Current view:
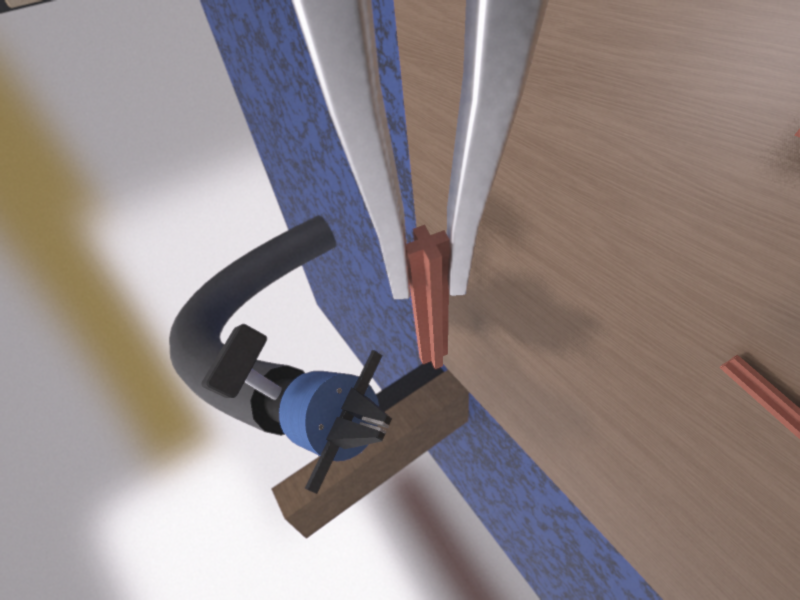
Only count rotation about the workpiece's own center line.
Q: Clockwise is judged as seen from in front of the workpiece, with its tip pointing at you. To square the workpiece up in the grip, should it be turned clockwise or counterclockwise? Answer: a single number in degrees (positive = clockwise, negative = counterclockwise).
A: -18
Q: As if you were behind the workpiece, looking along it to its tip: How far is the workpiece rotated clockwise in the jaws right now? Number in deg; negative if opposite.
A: -18
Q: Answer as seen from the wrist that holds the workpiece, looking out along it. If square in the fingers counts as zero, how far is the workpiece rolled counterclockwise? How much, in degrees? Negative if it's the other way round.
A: 18
